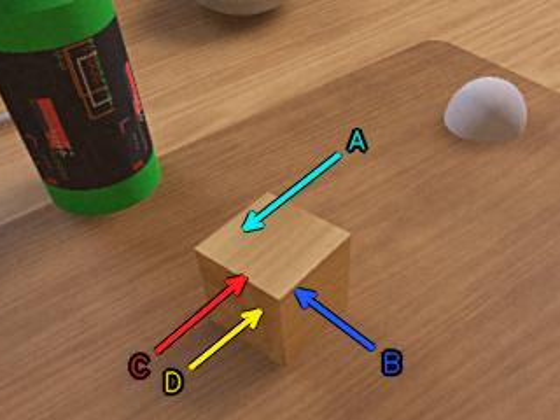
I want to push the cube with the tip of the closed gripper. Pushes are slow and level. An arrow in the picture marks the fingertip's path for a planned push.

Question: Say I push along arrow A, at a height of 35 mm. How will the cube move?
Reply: It slides, and turns counterclockwise by about 35° (seen from above).
